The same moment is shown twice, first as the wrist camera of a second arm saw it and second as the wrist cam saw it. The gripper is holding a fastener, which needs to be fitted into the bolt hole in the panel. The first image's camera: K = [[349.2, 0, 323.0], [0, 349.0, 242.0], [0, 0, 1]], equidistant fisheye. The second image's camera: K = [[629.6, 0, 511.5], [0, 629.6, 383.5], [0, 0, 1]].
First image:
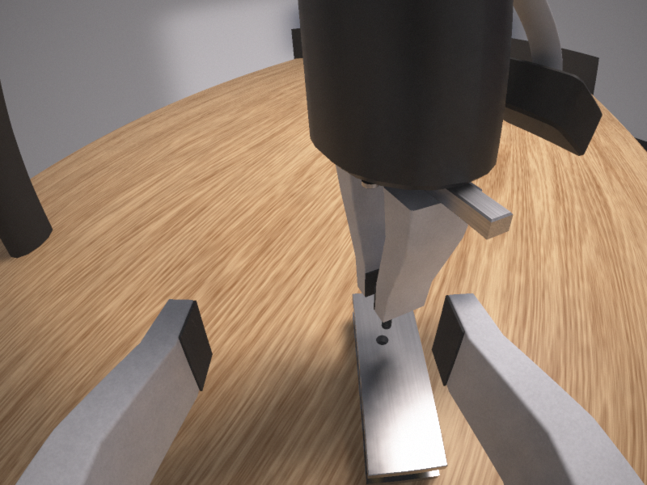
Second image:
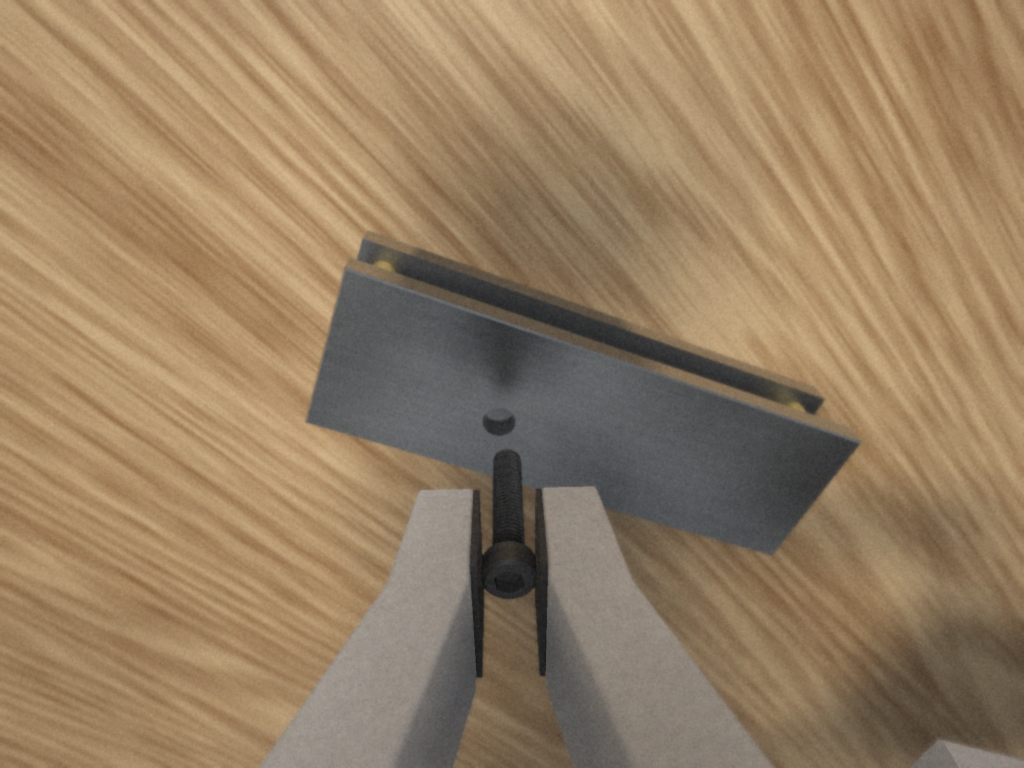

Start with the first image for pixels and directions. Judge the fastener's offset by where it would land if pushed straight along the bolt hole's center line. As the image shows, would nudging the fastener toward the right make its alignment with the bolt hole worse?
Yes
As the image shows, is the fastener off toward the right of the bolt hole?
Yes
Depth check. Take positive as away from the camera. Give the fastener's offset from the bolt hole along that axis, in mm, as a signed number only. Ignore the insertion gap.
-0.8
